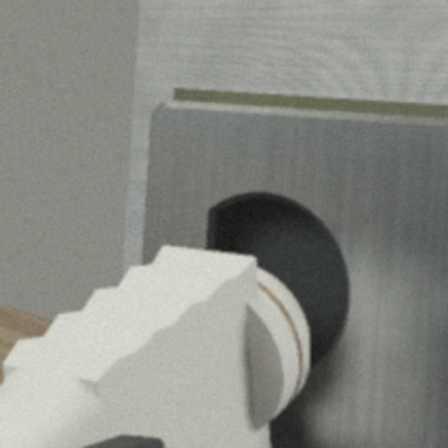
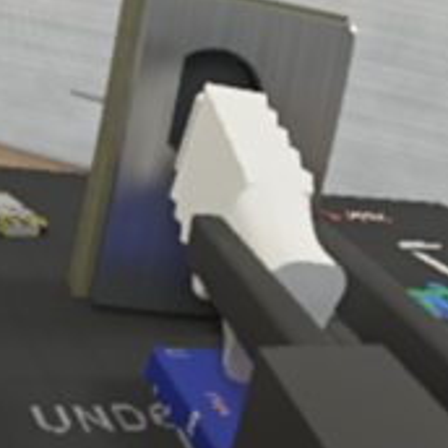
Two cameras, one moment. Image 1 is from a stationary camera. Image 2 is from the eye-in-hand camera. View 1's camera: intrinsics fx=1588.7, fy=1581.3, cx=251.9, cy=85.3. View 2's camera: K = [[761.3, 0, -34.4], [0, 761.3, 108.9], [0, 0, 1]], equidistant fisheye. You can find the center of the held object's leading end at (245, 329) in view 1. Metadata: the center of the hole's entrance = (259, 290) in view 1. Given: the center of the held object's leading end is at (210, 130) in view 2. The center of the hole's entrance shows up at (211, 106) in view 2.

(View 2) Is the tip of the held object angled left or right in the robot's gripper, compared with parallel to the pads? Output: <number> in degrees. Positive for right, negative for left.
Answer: 2
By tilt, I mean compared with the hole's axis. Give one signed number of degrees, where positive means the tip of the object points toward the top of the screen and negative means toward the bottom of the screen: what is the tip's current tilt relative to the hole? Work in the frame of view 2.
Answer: 17
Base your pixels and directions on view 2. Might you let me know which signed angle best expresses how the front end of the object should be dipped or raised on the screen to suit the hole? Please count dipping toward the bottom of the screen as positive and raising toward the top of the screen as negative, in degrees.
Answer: +17°
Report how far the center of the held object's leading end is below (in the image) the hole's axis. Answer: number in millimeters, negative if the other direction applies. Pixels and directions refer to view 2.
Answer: 6
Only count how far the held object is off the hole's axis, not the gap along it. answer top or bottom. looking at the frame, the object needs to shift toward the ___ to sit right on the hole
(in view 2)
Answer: top
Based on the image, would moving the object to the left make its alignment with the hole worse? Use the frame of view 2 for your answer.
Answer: Yes
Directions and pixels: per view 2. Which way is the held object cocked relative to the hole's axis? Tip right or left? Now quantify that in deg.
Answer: right, 4°
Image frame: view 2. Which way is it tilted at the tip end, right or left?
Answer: right
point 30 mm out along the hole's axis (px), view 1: (160, 308)
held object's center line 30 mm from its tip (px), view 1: (140, 414)
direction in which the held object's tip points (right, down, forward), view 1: [0.47, -0.26, 0.84]
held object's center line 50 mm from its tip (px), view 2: (257, 250)
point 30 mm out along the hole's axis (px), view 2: (250, 131)
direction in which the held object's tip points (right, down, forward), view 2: [0.08, -0.46, 0.88]
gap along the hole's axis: 4 mm
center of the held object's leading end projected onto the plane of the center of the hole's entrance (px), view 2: (206, 127)
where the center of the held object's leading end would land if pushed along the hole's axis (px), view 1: (256, 327)
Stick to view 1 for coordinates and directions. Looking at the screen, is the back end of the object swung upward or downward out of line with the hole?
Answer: downward
